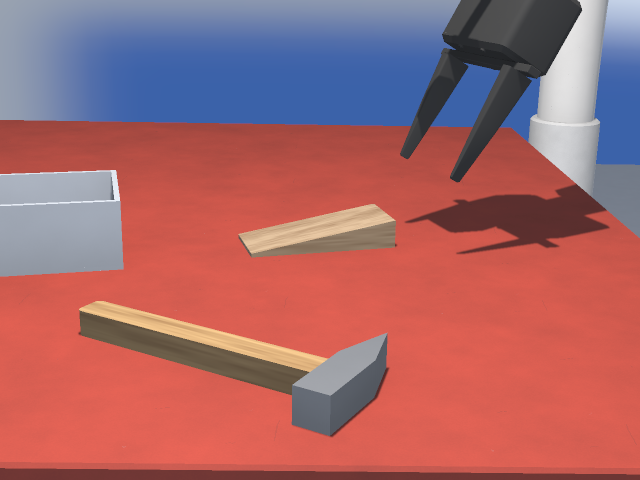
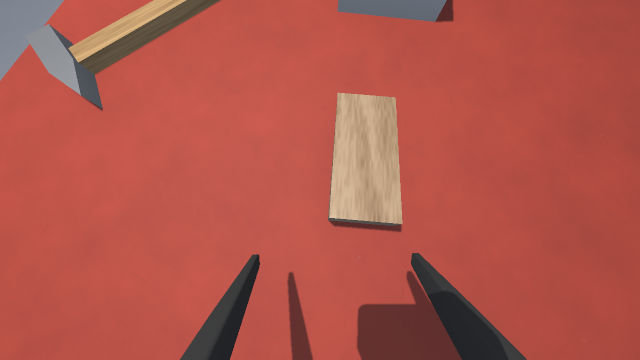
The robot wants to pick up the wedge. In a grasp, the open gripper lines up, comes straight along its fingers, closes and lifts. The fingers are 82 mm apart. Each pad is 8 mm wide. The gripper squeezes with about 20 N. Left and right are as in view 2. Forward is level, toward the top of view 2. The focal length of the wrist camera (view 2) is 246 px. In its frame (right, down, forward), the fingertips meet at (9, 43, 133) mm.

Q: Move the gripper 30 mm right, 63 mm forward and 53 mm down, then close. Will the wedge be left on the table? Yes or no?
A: No
